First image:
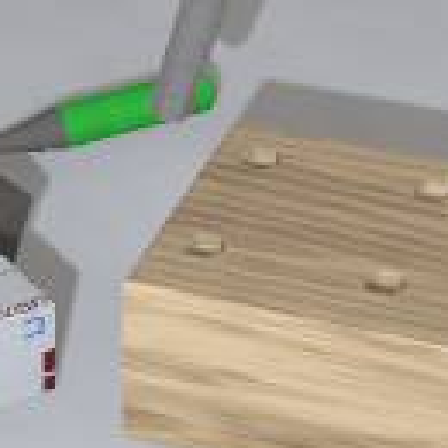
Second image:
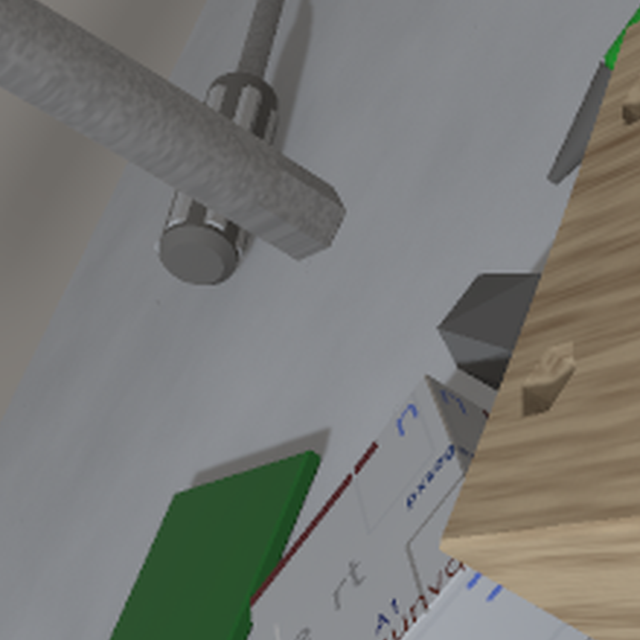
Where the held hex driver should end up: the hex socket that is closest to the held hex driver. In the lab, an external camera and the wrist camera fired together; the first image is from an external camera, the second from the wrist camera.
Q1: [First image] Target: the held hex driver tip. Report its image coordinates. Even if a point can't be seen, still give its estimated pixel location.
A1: (169, 110)
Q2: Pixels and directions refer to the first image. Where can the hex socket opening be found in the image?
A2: (202, 245)
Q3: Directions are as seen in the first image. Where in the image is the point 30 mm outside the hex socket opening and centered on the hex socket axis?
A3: (205, 109)
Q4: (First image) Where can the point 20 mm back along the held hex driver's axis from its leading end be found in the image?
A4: (194, 33)
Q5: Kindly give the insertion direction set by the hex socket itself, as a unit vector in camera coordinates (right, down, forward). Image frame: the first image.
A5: [0.00, 0.87, 0.49]
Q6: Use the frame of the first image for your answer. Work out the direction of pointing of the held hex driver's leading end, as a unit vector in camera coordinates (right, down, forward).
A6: [-0.21, 0.72, 0.66]
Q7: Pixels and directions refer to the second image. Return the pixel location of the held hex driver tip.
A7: (319, 226)
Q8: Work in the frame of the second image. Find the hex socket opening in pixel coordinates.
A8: (547, 379)
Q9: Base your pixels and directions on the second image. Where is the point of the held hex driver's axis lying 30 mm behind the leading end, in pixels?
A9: (85, 83)
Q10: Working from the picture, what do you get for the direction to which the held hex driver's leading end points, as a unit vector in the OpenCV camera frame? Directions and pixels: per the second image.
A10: [0.80, 0.38, 0.46]
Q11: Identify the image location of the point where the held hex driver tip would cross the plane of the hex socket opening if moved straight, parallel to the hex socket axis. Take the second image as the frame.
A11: (515, 349)
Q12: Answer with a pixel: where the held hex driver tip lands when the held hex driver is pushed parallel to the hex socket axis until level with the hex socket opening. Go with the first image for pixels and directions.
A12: (167, 223)
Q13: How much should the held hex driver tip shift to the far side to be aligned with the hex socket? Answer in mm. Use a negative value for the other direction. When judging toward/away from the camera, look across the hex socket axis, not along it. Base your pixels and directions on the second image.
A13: -10.2
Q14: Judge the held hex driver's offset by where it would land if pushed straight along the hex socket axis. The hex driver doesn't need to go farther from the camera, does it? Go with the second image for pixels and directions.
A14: No, it doesn't.
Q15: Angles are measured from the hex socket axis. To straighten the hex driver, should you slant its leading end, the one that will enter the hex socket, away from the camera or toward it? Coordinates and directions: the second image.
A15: toward
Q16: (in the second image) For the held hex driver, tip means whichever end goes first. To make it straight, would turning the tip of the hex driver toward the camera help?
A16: Yes
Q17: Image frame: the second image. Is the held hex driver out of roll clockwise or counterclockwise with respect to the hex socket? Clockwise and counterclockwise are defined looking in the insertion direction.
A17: Counterclockwise
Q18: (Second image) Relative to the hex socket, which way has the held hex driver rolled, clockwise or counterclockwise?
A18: Counterclockwise
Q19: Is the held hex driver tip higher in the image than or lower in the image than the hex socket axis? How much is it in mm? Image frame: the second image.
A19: Higher, 0.8 mm
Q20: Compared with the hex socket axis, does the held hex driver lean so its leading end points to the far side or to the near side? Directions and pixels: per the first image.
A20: Far side
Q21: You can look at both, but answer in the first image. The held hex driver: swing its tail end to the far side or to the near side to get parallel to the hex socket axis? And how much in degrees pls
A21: Far side, 12.8 deg
